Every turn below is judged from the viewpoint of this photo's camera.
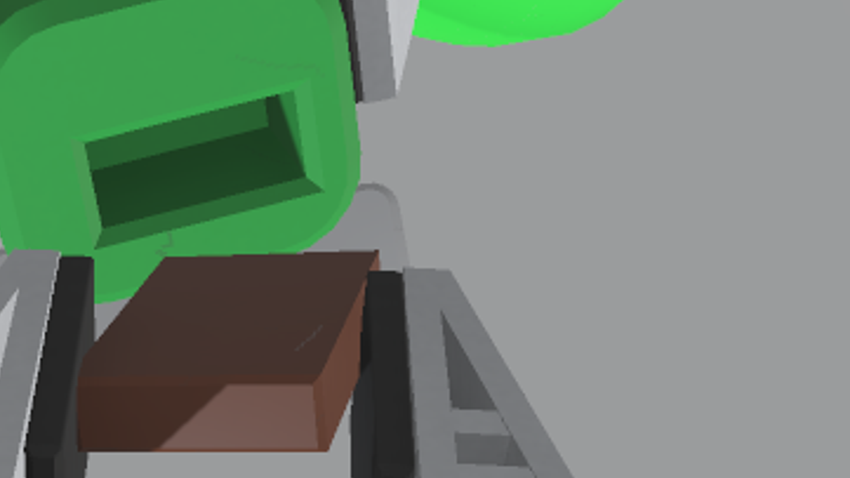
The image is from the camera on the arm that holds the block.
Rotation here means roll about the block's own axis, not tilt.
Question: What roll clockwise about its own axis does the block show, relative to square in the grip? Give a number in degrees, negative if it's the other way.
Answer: -9

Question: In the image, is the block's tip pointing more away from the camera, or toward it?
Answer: Away
